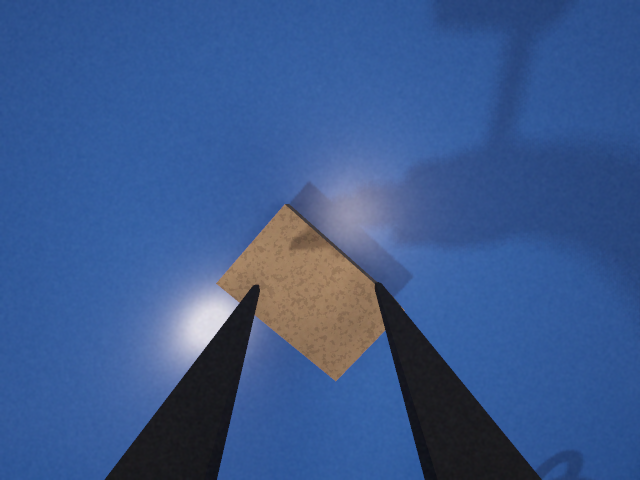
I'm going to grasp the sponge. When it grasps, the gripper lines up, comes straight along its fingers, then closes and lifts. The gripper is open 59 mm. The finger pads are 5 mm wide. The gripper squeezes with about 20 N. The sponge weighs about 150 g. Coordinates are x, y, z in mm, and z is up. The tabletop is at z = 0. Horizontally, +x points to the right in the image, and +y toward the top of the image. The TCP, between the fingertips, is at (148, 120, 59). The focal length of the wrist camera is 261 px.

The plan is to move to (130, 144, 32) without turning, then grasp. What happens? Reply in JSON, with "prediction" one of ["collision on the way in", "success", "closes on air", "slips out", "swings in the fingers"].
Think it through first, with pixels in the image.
Open fingertips: (238, 233) and (337, 232)
Their height above the table: 32 mm
Way in: clear.
Between the pads: nothing. They close 3 mm short of it.
Answer: {"prediction": "closes on air"}

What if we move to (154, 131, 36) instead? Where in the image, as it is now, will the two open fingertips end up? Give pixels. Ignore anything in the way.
(278, 257) and (378, 255)

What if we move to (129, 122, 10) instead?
(248, 261) and (333, 260)

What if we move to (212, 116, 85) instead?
(401, 315) and (541, 312)

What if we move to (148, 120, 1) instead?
(276, 262) and (357, 260)

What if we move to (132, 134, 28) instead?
(243, 248) and (339, 247)
